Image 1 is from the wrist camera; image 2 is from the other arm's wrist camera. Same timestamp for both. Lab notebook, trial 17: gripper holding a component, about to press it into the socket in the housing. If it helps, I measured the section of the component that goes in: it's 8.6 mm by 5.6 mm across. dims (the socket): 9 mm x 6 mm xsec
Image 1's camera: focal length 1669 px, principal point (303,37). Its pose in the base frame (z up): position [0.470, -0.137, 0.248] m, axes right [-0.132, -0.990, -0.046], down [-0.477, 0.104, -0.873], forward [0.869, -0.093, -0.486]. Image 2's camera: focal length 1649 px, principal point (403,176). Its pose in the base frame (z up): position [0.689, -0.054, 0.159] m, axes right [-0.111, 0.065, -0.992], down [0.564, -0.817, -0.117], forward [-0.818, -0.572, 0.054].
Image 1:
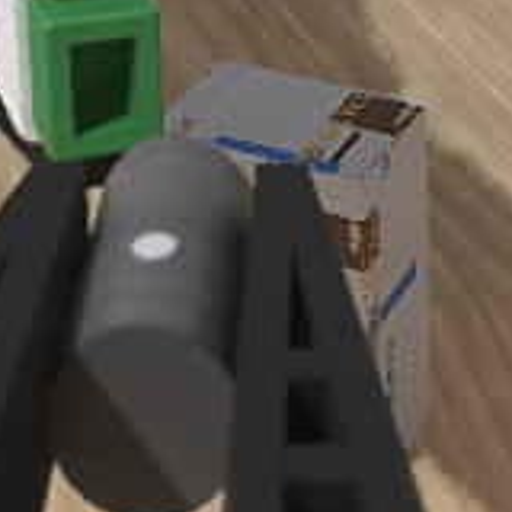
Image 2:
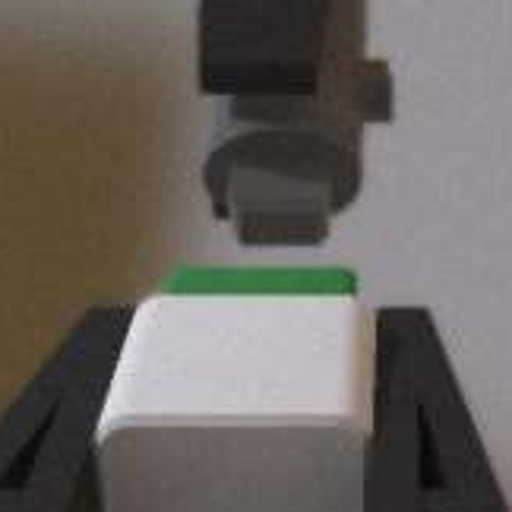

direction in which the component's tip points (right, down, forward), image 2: [-0.01, 0.68, -0.73]
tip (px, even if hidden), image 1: (185,181)

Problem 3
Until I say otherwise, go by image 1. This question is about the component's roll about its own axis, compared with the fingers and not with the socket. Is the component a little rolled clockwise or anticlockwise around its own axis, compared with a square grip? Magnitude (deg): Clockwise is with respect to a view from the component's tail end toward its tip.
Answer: 0.0°
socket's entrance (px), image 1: (105,87)
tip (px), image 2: (278,229)
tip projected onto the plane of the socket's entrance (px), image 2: (258,345)

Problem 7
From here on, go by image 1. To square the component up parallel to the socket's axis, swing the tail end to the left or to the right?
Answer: right

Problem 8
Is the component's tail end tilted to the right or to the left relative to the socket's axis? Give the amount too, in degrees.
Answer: left, 20.6°
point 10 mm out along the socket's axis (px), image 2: (275,270)
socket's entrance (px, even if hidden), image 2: (265,329)
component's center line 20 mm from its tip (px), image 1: (162,322)

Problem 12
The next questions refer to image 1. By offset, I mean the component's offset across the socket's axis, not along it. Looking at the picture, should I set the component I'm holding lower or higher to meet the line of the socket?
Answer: lower

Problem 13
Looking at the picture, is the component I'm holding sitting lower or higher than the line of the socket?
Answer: higher
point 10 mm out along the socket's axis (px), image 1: (133,134)

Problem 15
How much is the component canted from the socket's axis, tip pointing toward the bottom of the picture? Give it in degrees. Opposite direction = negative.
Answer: -0.2
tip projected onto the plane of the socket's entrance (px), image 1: (119,79)
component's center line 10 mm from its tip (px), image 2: (284,151)
